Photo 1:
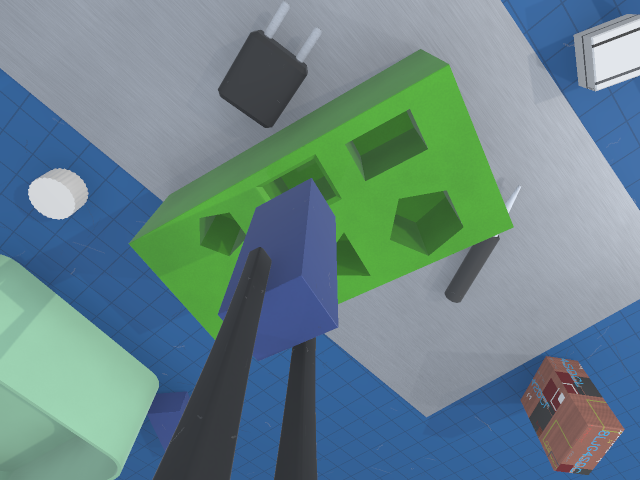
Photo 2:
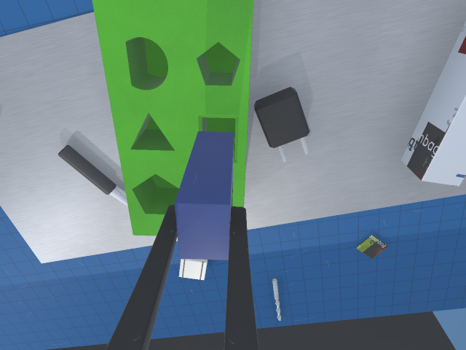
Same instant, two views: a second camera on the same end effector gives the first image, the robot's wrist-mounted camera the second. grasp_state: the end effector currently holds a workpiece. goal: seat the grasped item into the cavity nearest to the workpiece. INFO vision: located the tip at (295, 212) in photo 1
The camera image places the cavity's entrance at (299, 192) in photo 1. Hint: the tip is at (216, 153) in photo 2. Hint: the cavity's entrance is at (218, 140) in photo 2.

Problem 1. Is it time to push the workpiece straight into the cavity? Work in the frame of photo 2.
Yes. It's lined up and straight, so slide it straight in.
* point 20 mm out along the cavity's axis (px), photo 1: (296, 211)
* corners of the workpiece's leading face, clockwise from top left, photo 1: (255, 207), (311, 177), (335, 216), (281, 243)
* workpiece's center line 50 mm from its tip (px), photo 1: (285, 279)
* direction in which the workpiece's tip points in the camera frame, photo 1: [0.02, -0.49, 0.87]
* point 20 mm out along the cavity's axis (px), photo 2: (216, 153)
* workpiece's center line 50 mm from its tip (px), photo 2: (208, 203)
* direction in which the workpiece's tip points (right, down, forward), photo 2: [0.02, -0.49, 0.87]
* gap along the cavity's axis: 20.3 mm
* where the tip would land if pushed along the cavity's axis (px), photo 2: (218, 139)
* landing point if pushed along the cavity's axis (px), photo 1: (299, 193)
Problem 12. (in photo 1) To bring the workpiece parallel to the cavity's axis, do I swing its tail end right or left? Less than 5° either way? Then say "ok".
ok
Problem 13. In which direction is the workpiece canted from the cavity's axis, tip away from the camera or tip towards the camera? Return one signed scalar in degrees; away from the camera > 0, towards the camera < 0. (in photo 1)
0
